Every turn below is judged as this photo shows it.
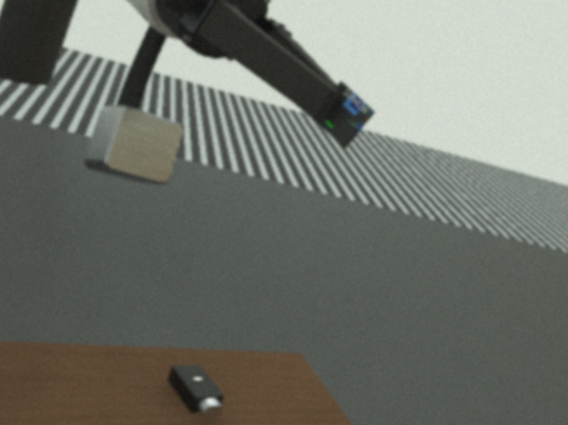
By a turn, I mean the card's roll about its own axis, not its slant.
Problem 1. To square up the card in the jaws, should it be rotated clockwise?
No
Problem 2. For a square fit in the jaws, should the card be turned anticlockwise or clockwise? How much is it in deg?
Anticlockwise, 7.8°
